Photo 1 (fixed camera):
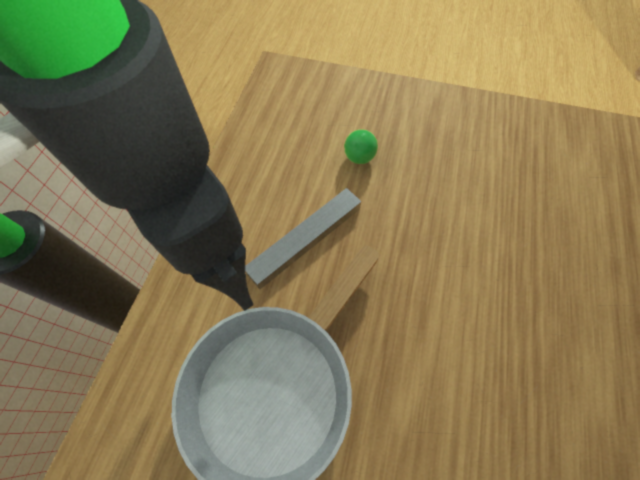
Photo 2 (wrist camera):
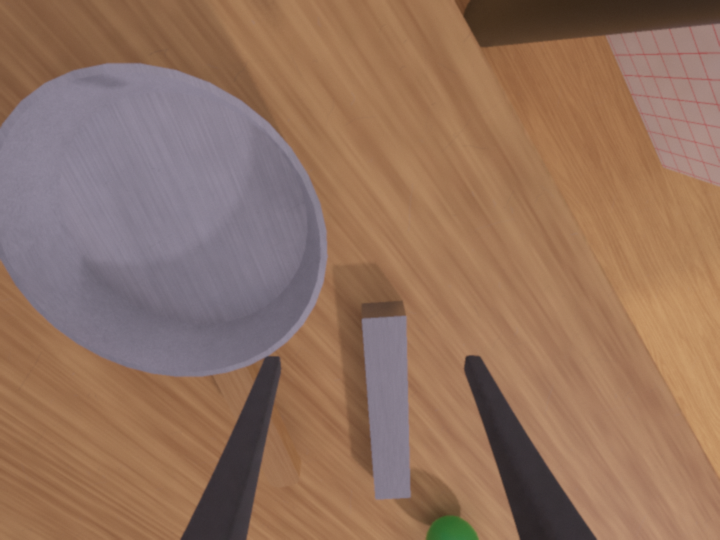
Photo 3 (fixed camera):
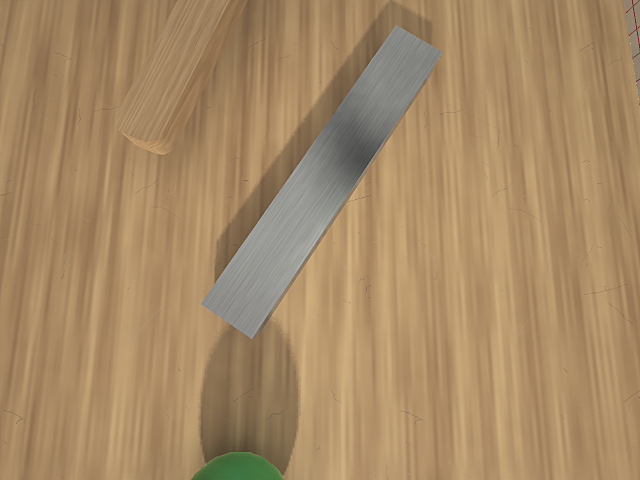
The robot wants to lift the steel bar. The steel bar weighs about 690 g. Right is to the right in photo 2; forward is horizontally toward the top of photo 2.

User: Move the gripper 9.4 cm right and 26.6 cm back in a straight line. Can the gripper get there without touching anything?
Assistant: Yes
